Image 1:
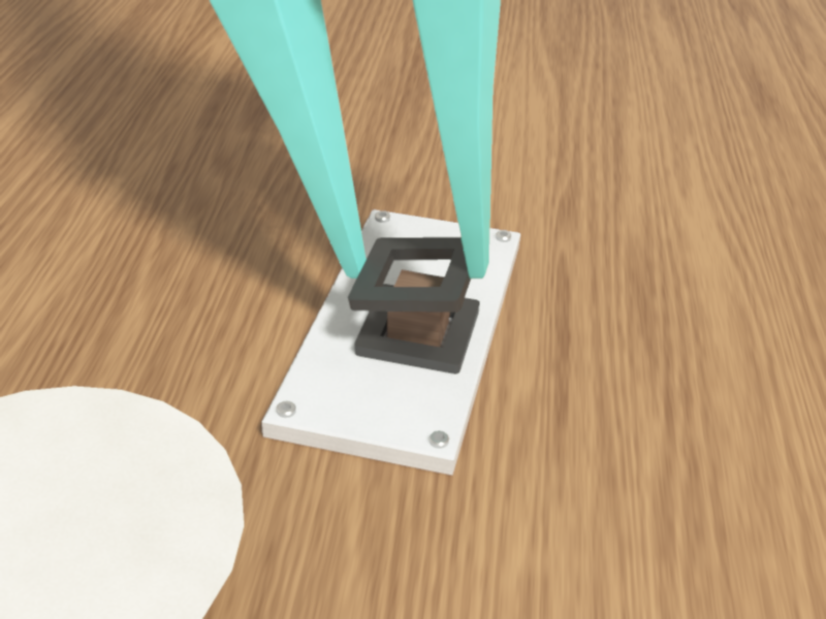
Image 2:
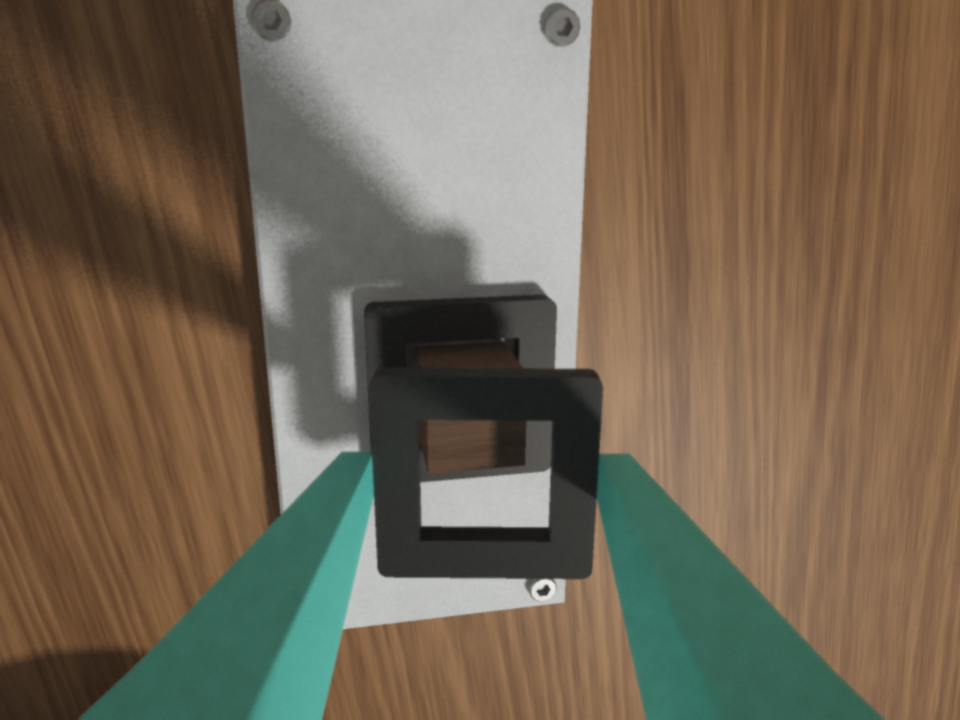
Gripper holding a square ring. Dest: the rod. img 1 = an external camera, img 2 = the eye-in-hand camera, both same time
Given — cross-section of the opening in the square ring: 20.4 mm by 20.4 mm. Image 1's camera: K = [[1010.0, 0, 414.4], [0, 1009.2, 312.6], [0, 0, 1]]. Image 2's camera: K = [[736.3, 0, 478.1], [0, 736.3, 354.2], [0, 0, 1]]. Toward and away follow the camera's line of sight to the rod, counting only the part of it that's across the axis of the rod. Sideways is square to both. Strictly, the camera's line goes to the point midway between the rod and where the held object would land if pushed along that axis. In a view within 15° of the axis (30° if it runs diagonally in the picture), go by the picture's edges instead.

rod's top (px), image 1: (420, 288)
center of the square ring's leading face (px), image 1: (417, 278)
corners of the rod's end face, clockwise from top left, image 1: (401, 269), (451, 277), (440, 308), (388, 299)
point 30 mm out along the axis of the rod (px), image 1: (424, 206)
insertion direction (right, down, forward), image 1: [-0.03, 0.78, 0.62]
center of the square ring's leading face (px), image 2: (485, 469)
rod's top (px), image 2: (477, 424)
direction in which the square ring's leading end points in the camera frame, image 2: [0.01, -0.31, 0.95]
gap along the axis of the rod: 7.0 mm
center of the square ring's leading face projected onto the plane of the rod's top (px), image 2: (477, 450)
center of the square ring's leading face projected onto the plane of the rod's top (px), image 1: (416, 297)
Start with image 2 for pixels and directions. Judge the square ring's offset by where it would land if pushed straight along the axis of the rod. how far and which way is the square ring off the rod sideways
1.8 mm left
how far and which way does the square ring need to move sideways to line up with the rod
1.8 mm right
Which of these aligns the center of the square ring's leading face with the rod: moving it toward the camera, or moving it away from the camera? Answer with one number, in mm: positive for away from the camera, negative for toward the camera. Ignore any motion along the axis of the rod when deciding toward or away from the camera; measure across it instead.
-4.3
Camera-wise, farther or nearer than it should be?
Farther
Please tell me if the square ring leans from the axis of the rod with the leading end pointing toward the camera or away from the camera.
away
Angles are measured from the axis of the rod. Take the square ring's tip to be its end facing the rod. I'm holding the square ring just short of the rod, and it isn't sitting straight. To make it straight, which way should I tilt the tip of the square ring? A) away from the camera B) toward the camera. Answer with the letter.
B
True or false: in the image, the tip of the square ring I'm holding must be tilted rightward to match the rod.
False
